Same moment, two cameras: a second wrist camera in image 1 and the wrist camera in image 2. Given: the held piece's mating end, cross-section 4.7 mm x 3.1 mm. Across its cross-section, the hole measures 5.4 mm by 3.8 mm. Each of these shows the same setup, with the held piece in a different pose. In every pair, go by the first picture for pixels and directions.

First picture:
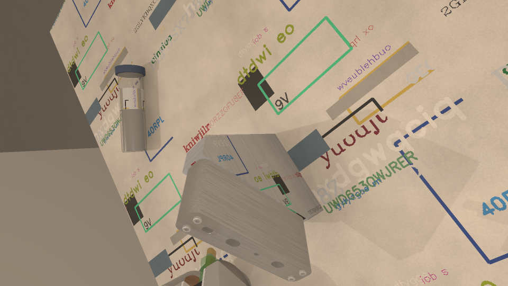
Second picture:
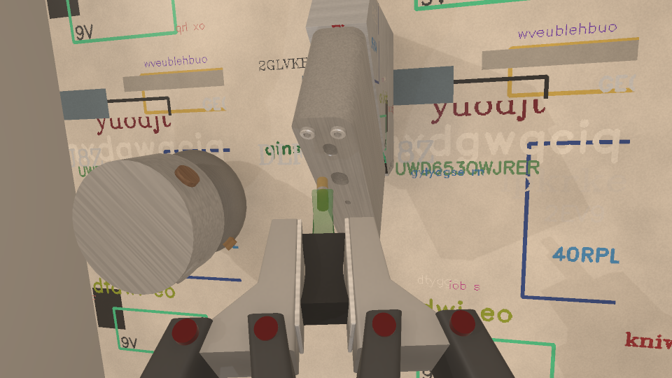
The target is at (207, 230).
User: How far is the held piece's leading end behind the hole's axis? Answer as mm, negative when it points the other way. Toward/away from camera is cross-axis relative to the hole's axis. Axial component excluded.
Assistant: 5
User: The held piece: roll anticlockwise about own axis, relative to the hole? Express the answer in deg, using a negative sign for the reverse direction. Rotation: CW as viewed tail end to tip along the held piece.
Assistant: -11
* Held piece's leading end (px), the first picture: (211, 251)
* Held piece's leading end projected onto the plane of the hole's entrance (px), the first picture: (213, 236)
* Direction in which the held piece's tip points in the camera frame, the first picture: [-0.04, -0.44, 0.90]
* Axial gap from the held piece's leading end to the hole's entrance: 7 mm

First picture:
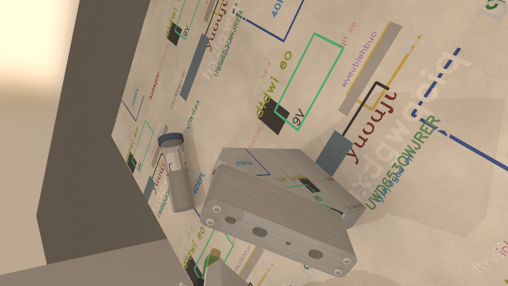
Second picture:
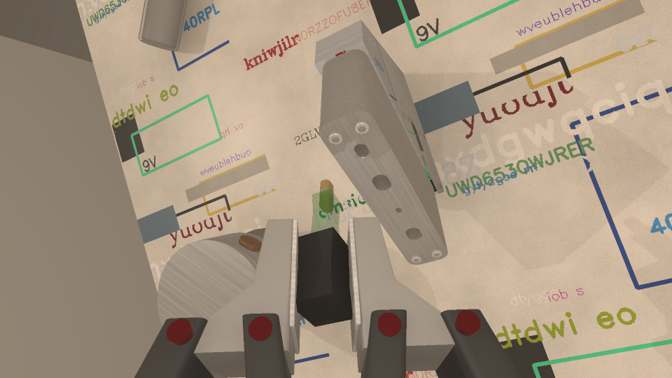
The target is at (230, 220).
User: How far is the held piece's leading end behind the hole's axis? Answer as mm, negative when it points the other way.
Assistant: 10
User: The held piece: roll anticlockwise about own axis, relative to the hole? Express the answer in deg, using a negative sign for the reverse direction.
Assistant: -2
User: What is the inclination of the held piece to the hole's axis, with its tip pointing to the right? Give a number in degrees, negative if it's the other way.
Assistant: 0
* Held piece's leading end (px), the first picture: (215, 251)
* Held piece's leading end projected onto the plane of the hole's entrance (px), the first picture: (219, 235)
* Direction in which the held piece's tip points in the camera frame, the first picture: [0.04, -0.41, 0.91]
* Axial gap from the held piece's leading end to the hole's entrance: 10 mm

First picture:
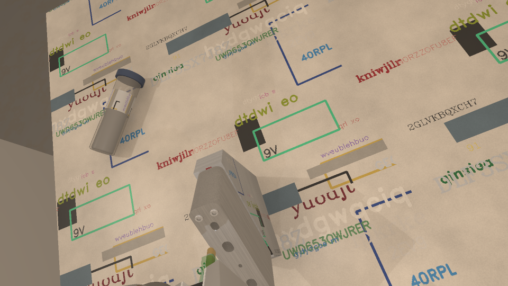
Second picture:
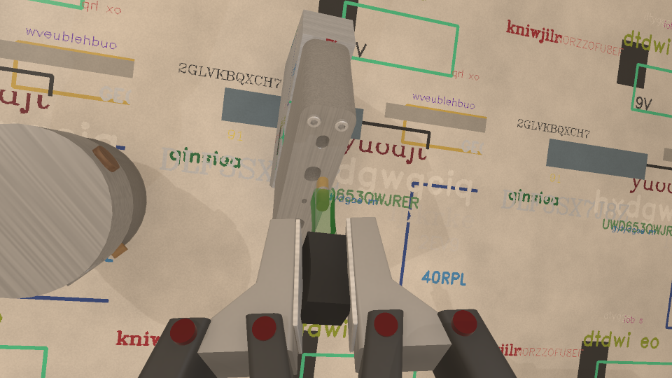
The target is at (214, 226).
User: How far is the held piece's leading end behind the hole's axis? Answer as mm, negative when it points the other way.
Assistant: 0
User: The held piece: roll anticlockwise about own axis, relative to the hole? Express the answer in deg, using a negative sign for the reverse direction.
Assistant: 0
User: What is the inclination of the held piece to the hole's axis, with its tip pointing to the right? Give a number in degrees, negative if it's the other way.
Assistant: 0
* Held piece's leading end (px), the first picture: (211, 251)
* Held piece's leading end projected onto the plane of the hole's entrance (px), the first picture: (214, 226)
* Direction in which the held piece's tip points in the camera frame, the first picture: [-0.04, -0.44, 0.90]
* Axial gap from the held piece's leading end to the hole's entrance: 16 mm

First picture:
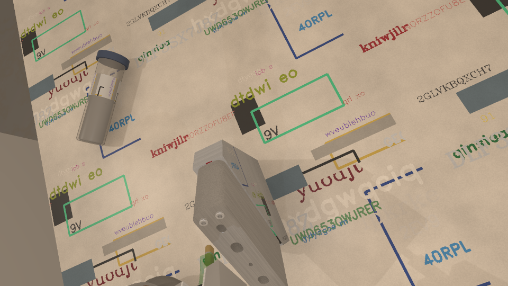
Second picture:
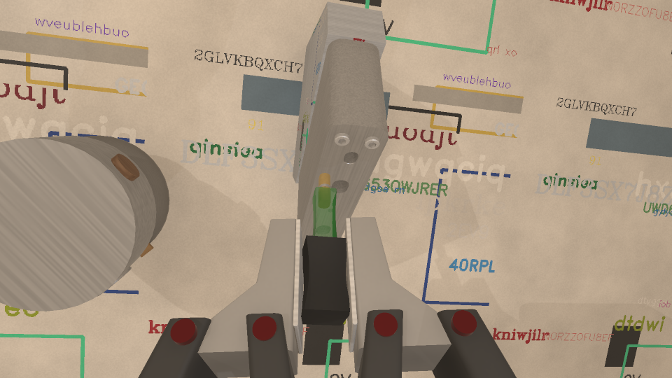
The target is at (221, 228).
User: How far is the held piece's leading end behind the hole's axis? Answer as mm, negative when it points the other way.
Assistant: 6
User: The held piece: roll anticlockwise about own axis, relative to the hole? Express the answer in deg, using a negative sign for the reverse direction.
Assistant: 1
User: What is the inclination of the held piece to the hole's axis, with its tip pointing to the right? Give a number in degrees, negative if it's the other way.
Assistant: 0
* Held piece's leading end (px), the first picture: (209, 248)
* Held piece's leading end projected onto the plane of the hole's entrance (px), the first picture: (210, 237)
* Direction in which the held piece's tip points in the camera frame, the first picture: [-0.09, -0.53, 0.85]
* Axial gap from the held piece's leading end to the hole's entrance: 6 mm

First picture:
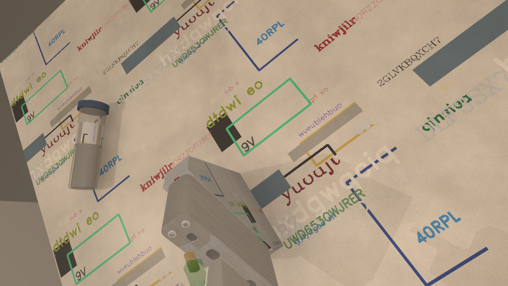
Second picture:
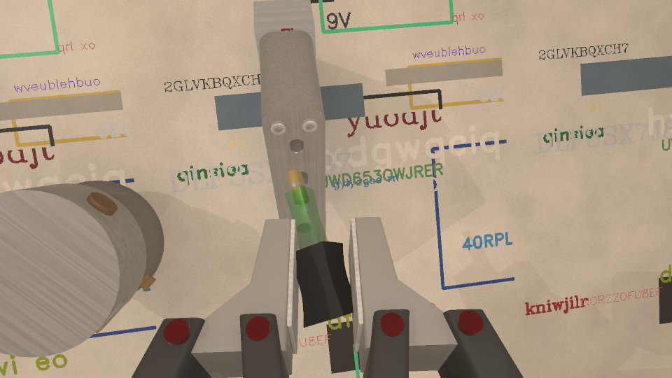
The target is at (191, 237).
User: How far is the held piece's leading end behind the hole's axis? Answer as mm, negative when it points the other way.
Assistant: 1
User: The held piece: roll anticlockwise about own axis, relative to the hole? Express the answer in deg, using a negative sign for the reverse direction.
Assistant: 29
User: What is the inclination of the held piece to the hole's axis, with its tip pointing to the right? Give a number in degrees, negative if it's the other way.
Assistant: -19
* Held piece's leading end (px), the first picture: (188, 254)
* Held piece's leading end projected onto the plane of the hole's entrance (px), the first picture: (189, 239)
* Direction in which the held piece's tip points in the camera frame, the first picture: [-0.45, -0.51, 0.74]
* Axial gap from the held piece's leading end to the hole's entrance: 9 mm

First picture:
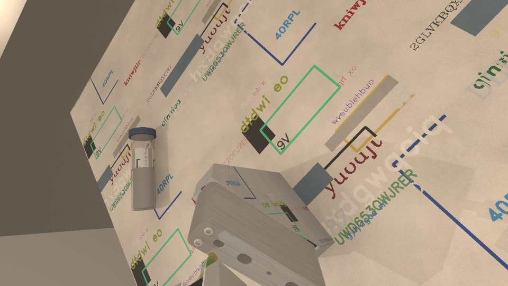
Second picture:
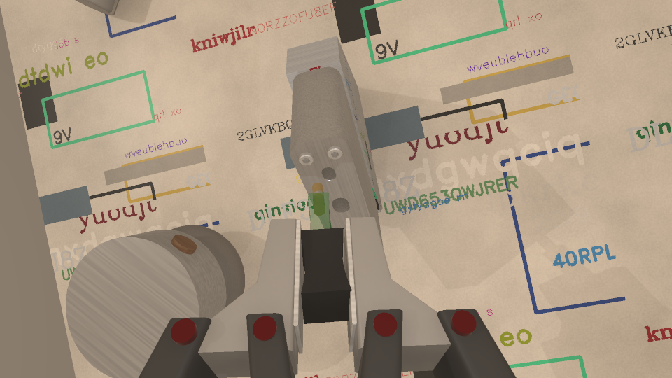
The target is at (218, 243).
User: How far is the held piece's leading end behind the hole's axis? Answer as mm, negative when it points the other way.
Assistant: 3
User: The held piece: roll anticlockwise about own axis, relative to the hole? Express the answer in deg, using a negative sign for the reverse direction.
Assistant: -15
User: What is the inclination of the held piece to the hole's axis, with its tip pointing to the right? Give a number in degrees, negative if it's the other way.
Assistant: 3
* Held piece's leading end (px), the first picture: (213, 256)
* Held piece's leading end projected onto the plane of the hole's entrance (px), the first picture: (214, 248)
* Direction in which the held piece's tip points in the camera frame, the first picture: [0.01, -0.30, 0.95]
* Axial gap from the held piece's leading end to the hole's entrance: 5 mm
